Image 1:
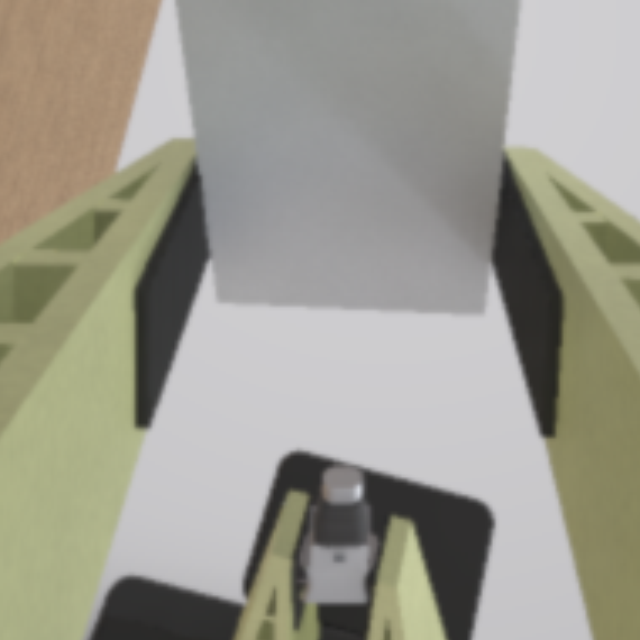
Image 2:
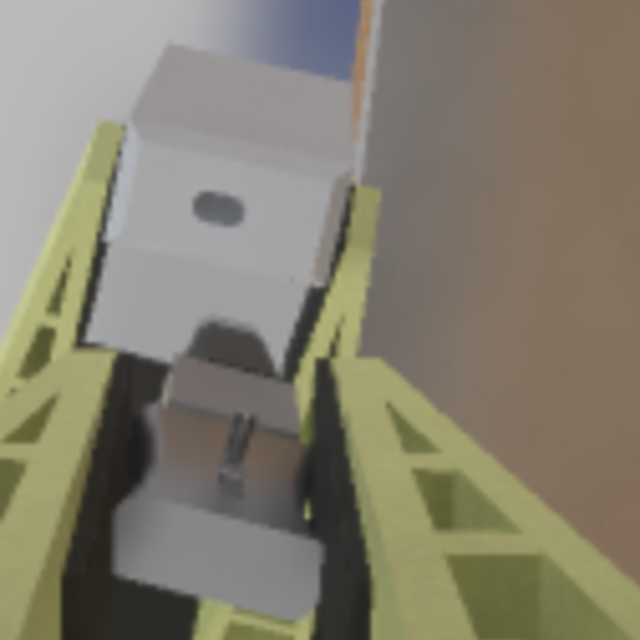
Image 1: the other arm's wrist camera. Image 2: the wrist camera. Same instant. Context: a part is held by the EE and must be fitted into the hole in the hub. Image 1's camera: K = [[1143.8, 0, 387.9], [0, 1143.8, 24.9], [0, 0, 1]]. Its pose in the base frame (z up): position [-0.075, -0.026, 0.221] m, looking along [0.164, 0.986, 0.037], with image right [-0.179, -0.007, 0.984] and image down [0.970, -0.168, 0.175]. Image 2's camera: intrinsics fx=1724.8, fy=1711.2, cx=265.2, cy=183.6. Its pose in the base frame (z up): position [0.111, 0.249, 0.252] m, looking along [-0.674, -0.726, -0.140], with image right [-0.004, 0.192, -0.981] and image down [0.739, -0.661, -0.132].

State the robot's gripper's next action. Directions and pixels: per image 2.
Tilt the part's back end 2° left and 3° away from the camera, pivoting on its tip. Twist it 4° counterclockwise, as seen from its back end. Shift the part 3.7 mm left and 8.2 mm away from the camera. Then guide it straight in.
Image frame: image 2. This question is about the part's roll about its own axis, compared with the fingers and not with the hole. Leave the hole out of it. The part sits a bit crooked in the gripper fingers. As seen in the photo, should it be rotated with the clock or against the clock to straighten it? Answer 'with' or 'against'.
against
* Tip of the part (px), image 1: (342, 478)
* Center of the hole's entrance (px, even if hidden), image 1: (364, 262)
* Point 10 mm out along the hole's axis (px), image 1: (364, 315)
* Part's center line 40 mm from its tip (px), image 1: (337, 578)
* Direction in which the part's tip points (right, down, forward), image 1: [0.05, -0.72, -0.69]
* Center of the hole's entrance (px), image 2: (218, 209)
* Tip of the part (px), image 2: (227, 338)
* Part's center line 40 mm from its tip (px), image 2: (217, 534)
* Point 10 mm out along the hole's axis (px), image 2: (212, 233)
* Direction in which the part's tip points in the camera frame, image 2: [-0.01, -0.22, 0.98]
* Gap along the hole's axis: 63.1 mm
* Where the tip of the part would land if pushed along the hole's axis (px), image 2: (263, 153)
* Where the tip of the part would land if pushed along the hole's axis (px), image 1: (335, 204)
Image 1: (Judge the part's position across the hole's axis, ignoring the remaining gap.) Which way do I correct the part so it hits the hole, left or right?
right
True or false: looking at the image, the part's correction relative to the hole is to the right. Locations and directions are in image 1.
True
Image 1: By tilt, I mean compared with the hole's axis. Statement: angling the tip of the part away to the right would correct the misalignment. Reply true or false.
false
